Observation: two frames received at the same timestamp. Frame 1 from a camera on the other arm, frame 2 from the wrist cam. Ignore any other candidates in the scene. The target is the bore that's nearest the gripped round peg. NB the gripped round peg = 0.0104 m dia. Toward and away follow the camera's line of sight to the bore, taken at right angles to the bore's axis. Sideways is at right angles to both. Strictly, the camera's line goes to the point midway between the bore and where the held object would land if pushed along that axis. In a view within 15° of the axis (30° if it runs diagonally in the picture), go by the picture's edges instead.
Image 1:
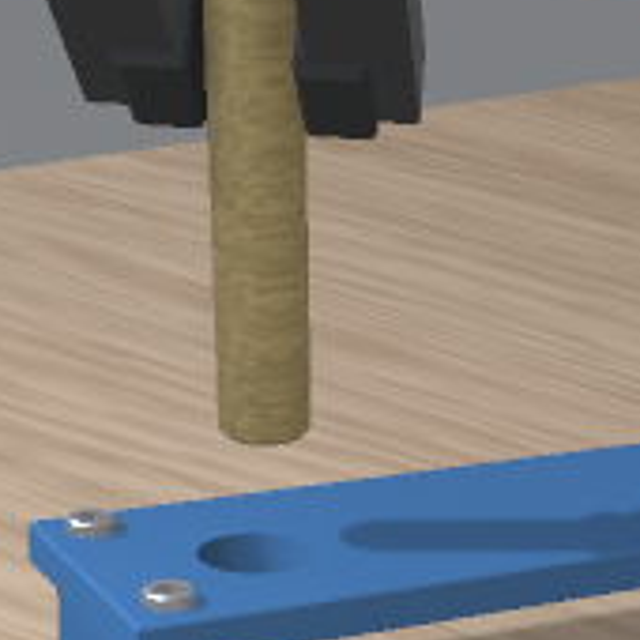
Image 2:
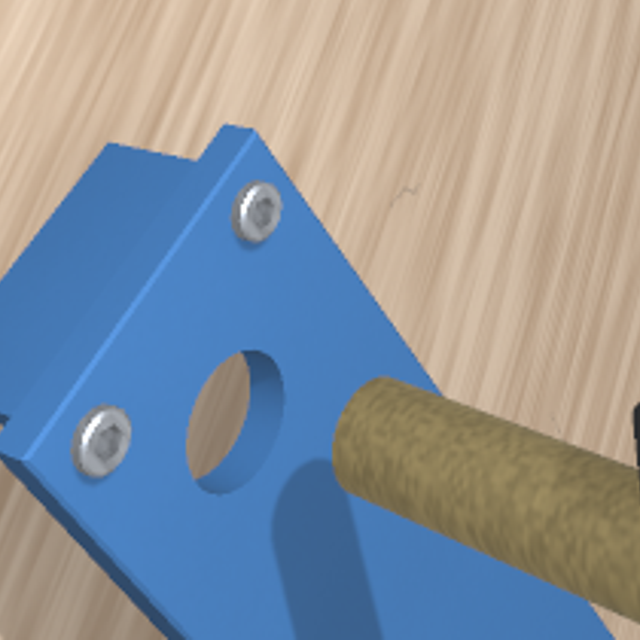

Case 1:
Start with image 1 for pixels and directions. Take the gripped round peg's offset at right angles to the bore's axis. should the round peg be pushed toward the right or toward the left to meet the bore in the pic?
toward the left
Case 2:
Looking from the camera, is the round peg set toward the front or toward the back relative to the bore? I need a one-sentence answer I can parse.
It is set toward the back.
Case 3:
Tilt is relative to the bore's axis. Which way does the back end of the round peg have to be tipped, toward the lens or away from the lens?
Away from the lens
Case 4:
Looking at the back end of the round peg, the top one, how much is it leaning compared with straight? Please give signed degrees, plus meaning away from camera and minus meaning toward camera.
-5°
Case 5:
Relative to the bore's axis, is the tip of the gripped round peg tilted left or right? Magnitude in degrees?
1° right
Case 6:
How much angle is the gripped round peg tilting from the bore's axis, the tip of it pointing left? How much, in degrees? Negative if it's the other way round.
-1
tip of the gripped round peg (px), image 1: (265, 430)
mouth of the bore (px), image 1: (255, 553)
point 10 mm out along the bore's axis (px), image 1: (254, 470)
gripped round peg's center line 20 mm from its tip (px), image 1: (260, 265)
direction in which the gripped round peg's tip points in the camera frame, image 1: [-0.09, 0.89, 0.44]
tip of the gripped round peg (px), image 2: (368, 433)
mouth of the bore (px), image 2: (237, 421)
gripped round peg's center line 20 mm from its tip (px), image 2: (519, 495)
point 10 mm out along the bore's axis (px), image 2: (308, 445)
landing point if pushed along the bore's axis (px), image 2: (272, 401)
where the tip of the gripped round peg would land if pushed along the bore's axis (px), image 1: (265, 538)
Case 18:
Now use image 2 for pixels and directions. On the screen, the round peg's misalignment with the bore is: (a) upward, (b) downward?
(a) upward
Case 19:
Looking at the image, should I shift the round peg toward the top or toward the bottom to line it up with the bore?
Shift it toward the bottom of the image.
